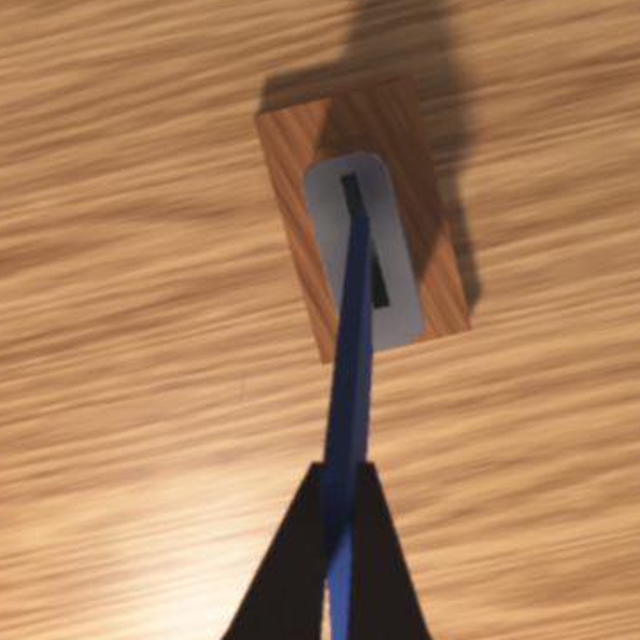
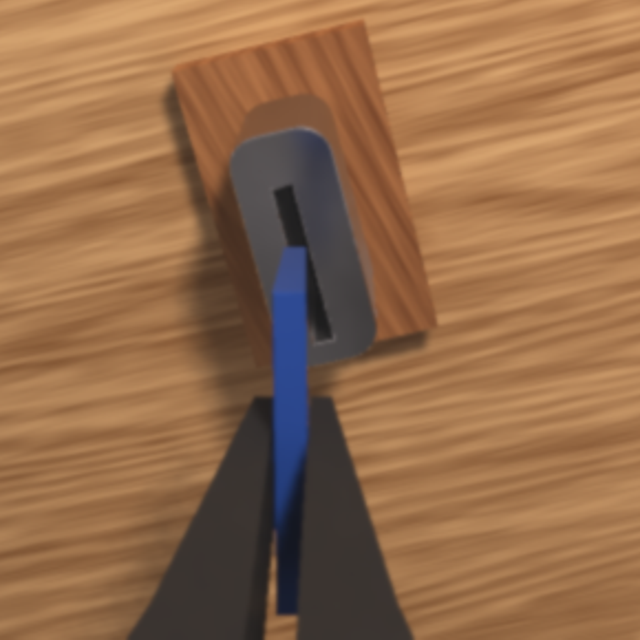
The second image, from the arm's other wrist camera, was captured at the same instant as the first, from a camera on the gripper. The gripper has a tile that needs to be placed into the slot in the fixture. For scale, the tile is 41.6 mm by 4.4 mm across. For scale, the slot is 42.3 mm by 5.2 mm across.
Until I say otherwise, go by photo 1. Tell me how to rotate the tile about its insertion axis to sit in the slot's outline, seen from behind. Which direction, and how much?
Counterclockwise, 13 degrees
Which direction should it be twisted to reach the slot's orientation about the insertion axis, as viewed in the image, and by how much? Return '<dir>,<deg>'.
counterclockwise,13
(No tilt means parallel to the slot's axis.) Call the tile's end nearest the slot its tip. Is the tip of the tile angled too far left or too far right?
Too far right
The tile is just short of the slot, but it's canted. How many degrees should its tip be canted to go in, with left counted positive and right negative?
+2°
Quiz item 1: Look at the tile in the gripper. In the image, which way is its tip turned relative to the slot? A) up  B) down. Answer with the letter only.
A
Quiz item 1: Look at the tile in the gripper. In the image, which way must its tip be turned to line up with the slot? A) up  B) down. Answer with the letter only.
B
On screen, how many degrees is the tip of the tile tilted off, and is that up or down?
17°, up
